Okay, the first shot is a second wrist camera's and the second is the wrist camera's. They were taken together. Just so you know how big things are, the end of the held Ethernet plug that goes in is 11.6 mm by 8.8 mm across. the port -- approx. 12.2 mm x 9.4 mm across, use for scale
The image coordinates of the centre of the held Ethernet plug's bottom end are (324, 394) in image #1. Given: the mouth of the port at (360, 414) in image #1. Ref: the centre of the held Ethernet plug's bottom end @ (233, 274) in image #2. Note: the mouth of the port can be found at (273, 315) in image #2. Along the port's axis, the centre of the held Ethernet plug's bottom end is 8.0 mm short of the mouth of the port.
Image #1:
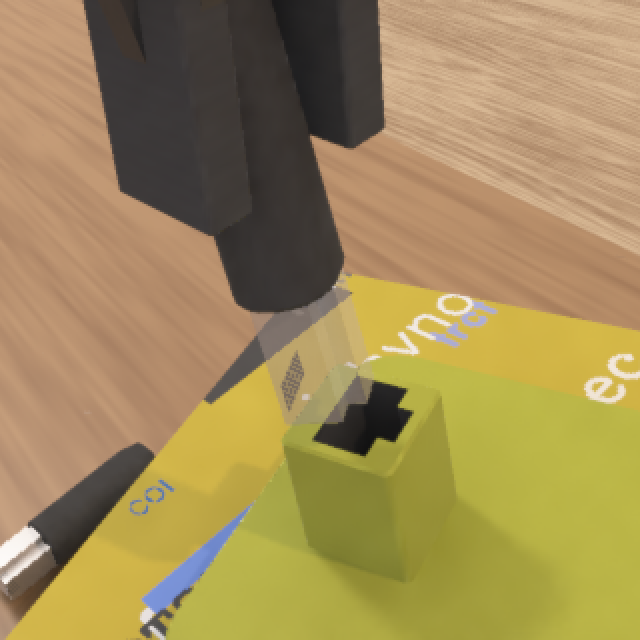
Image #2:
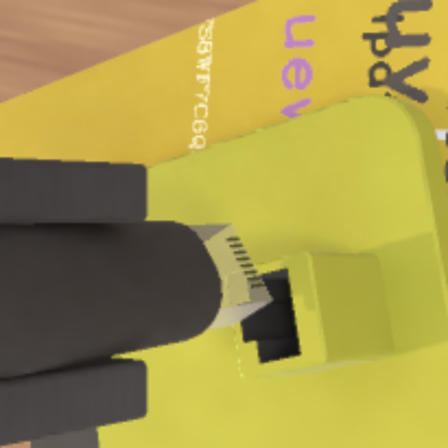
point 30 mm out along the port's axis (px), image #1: (319, 210)
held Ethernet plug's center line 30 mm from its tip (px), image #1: (253, 159)
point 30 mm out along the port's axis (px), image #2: (118, 320)
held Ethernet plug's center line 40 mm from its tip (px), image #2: (43, 294)
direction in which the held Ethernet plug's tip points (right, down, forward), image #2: [0.33, 0.00, 0.94]
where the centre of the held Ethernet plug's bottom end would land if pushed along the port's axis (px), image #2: (269, 275)
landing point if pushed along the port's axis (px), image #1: (336, 445)
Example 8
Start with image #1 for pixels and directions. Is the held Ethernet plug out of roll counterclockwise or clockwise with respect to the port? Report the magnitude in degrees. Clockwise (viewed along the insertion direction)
counterclockwise, 17.9°
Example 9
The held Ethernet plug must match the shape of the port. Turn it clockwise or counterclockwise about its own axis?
clockwise
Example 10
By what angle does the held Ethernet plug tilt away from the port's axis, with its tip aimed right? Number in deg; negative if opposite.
4.1
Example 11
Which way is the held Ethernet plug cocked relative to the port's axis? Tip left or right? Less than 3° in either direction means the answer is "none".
right
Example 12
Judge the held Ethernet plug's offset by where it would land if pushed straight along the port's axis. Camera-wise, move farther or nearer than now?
Farther
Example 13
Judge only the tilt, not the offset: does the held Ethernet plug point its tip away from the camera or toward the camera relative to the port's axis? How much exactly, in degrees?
toward, 10.0°
